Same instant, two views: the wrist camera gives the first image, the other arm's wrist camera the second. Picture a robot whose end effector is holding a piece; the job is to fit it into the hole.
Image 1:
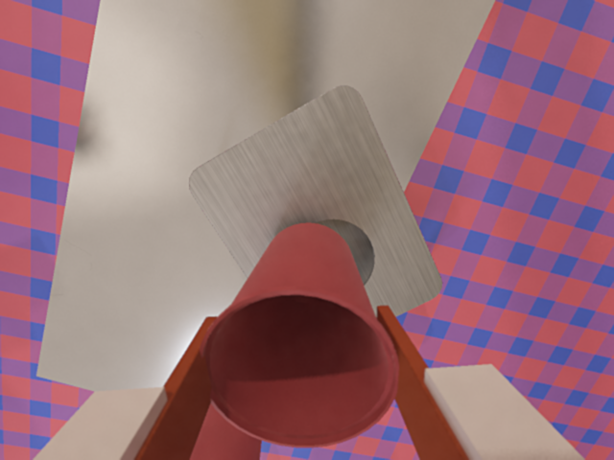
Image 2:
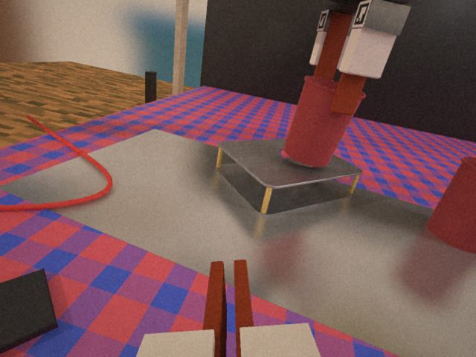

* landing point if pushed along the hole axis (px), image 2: (303, 161)
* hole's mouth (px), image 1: (331, 261)
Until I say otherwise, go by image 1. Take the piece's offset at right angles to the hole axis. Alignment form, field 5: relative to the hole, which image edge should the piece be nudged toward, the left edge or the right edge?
Right edge
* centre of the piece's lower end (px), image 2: (305, 154)
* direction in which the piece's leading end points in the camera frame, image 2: [-0.23, 0.82, 0.52]
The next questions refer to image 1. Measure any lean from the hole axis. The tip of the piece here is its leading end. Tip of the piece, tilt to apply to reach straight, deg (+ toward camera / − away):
-3°
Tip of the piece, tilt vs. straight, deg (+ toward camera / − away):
3°
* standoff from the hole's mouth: 8.1 mm
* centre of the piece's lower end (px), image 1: (308, 265)
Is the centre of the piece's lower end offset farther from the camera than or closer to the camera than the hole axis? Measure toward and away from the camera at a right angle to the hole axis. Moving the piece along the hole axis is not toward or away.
closer
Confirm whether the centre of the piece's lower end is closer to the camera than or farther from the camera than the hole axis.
closer
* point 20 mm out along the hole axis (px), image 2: (306, 139)
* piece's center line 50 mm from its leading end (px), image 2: (325, 108)
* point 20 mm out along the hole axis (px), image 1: (336, 276)
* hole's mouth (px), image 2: (301, 156)
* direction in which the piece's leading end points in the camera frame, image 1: [0.05, -0.30, 0.95]
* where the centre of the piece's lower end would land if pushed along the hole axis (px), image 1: (308, 260)
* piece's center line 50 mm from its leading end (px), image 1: (302, 327)
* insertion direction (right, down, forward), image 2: [-0.16, 0.87, 0.46]
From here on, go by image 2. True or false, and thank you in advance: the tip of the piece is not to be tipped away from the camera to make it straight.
True
